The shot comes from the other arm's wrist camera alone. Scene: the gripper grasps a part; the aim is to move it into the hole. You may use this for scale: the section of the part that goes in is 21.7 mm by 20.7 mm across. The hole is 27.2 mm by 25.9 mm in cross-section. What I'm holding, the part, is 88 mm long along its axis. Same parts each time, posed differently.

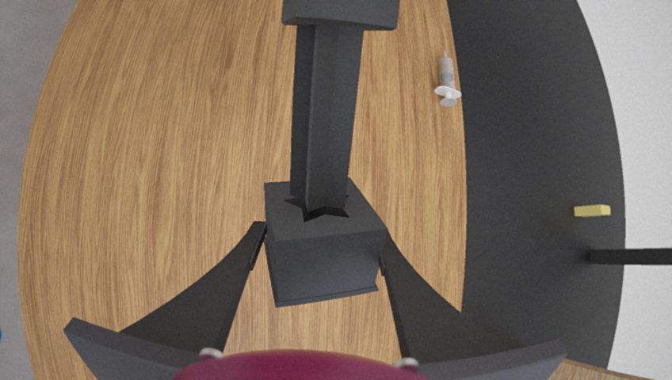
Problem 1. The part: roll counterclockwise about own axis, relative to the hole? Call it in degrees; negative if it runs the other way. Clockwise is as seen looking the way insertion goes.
0
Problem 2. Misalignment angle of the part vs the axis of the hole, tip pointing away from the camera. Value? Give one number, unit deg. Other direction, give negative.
0
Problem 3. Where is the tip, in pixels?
(319,197)

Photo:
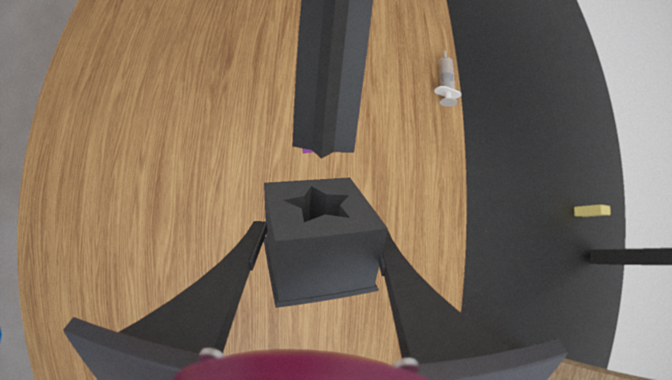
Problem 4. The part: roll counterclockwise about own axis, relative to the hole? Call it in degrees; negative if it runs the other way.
+17
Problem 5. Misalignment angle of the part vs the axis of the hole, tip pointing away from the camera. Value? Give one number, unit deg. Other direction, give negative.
+2
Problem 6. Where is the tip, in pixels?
(323,145)

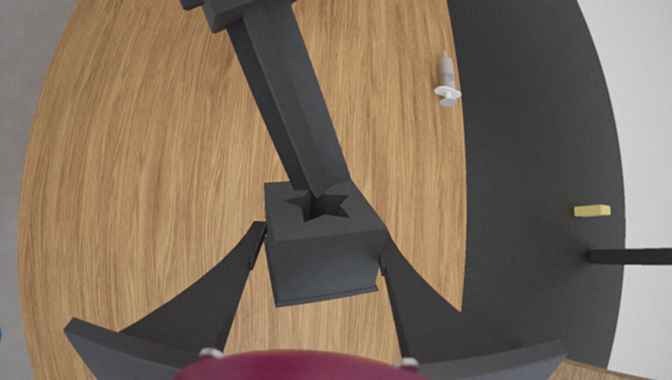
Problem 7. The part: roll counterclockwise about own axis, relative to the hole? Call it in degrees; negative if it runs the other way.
+9
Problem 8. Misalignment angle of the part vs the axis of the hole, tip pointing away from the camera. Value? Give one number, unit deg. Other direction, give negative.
+2
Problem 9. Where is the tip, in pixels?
(323,180)

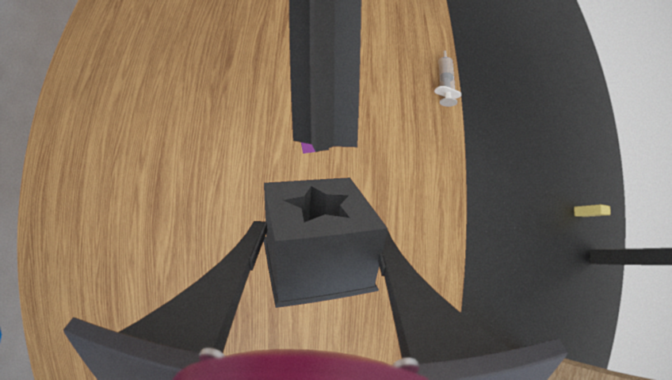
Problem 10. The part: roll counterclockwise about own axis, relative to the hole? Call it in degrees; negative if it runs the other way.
+3
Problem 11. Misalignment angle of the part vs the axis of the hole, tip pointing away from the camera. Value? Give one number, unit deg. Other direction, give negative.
0
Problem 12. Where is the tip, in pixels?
(327,140)

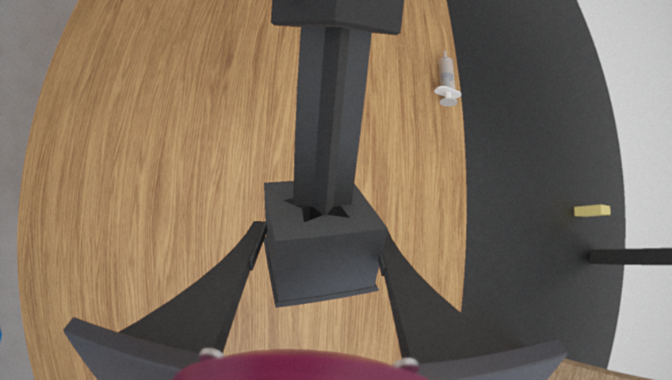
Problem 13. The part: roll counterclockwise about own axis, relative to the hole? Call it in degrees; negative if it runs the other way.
+28
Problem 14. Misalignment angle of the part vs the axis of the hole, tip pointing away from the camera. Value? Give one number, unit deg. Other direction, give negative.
0
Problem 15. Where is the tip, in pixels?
(321,199)

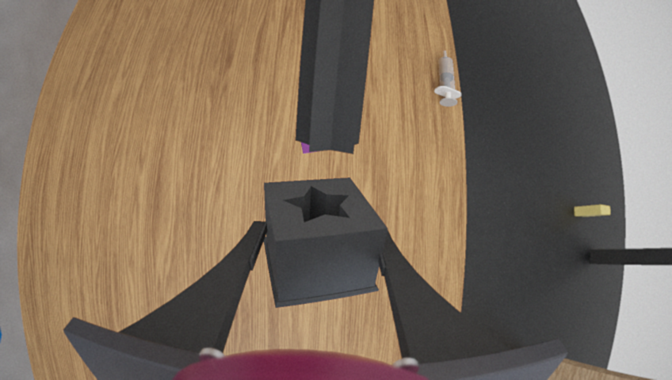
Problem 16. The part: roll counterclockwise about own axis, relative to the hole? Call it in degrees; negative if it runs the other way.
-10
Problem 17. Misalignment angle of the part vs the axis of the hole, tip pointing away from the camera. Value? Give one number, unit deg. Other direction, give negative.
-4
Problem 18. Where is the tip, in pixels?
(328,144)

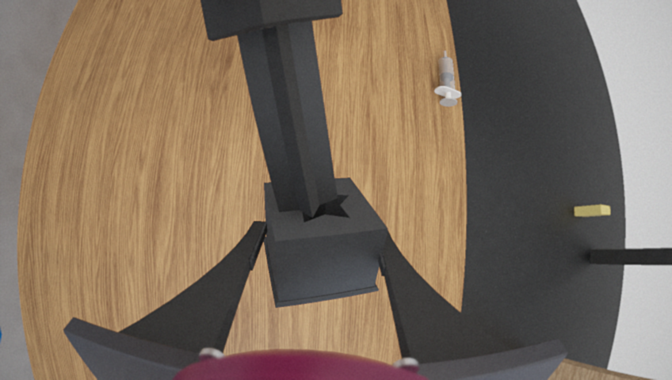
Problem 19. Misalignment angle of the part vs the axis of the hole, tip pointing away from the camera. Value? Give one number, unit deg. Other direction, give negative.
+4
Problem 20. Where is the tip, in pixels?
(307,200)

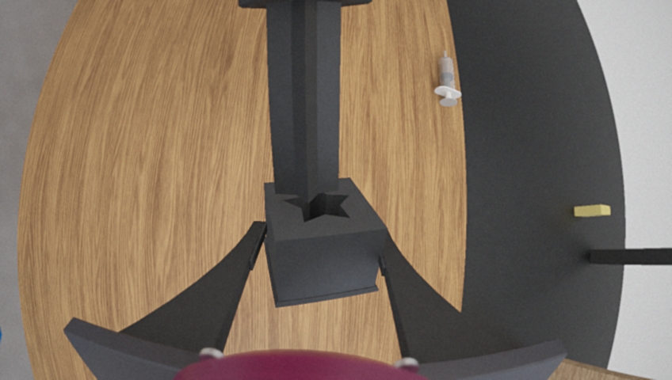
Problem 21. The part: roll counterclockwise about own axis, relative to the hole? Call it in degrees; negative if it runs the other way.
+27
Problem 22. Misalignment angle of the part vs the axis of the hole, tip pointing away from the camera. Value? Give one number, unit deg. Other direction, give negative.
-2
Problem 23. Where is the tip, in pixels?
(306,187)
